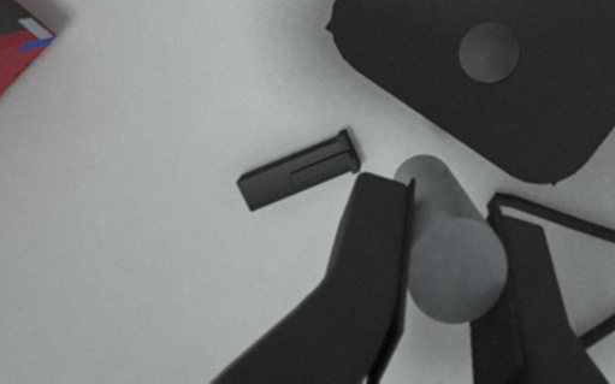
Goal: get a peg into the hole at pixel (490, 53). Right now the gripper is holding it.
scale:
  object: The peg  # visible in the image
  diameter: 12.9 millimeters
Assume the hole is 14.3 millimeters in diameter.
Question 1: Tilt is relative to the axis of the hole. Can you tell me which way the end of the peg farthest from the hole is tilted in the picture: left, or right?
Right

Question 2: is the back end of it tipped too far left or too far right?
right

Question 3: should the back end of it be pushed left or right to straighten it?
left

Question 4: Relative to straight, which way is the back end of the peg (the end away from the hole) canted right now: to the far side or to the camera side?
Camera side

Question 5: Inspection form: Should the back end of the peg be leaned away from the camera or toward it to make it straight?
The back end should be leaned 10.0° away from the camera.

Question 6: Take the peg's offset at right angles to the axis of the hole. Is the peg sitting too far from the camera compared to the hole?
Yes

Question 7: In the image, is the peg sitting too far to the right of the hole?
No

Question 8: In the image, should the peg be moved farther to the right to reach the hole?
Yes

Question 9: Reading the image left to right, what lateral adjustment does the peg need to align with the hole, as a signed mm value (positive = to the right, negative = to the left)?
+23 mm
